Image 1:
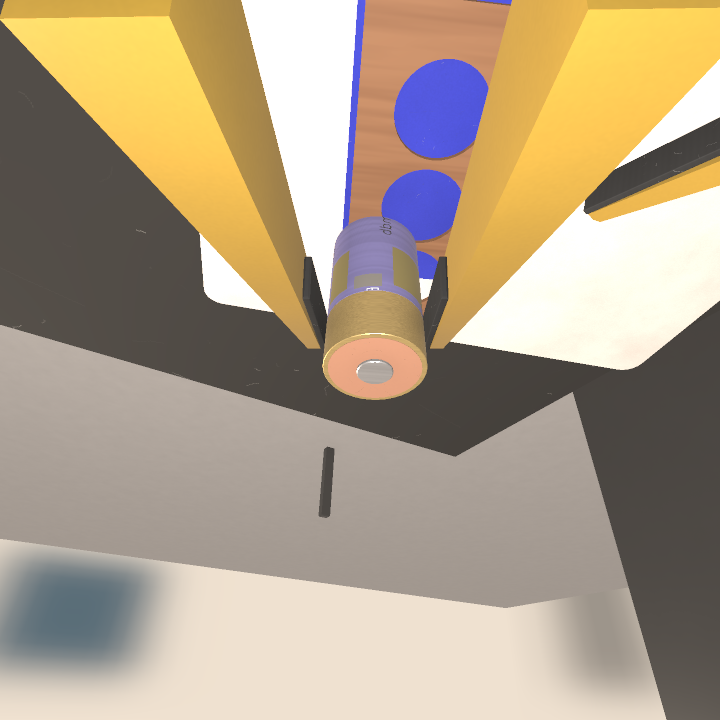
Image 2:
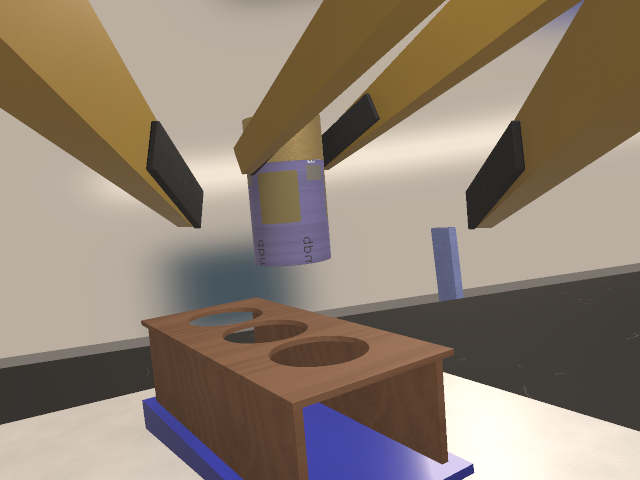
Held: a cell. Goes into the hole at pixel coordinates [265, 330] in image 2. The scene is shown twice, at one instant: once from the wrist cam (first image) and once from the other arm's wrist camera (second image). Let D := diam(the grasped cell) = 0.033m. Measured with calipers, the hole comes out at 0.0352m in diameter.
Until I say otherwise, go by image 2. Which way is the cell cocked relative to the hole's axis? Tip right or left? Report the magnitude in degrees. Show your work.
Tip at (293, 260)
30 mm back along its center line: (287, 191)
If it were straight, that would be at (287, 191)
The difference has a component of 0.0 px left
At about 2.34 px/mm, that's 0.0 / 2.34 = 0.0 mm
Its rear end leans asin(0.0 / 30) = 0° that way
Answer: 0°
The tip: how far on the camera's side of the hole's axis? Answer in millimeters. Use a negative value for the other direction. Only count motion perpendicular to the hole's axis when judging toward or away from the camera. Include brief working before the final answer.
Image 2: tip at (293, 260), hole at (265, 330)
Image 1: tip at (375, 252), hole at (422, 208)
Let g be the gap along the axis, d the offset away from image 2's camera, and s the offset to the right in image 2
s ≈ 14.3 mm
In image 2 it looks 28.4 mm out along the axis: 0.97 g + 0.25 d - 0.01 s = 28.4
In image 1 it looks -20.4 mm across the axis (right is positive): -0.72 d - 0.7 s = -20.4
Solving: g = 25.7 mm, d = 14.4 mm
Answer: -14.4
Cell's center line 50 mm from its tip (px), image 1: (375, 344)
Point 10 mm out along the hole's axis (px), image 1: (423, 222)
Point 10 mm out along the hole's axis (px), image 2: (263, 306)
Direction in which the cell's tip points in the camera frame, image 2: [0.08, 0.99, 0.09]
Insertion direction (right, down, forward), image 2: [0.08, 0.99, 0.09]
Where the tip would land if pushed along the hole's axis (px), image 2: (298, 318)
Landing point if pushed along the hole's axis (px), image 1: (375, 216)
